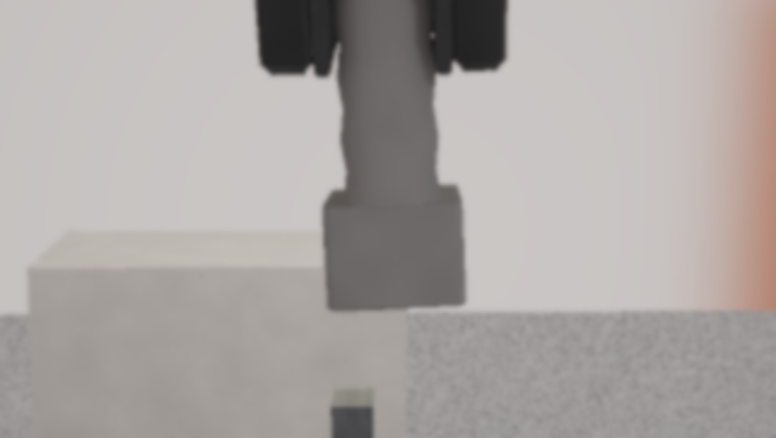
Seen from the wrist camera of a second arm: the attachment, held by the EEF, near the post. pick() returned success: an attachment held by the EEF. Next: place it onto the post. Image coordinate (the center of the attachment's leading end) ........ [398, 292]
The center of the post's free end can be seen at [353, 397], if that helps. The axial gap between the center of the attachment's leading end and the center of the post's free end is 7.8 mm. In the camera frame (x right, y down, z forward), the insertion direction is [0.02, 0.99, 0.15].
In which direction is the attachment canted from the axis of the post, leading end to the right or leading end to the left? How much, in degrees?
1.5 degrees right

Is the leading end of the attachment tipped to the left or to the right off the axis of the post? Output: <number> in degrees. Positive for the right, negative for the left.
1.5

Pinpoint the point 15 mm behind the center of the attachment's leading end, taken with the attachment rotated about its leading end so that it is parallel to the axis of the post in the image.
[394, 135]

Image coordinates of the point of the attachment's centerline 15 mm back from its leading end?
[390, 136]

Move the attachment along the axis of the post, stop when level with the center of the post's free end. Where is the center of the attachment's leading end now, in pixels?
[399, 371]

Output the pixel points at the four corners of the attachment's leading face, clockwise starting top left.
[337, 280], [460, 275], [467, 306], [326, 313]

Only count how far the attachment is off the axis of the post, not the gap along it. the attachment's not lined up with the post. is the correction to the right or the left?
to the left

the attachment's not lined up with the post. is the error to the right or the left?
to the right

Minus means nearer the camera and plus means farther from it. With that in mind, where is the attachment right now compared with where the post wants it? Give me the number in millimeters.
+7.6 mm

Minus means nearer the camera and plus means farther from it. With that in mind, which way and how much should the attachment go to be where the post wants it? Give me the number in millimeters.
-7.6 mm

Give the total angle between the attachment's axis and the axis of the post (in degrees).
1.5
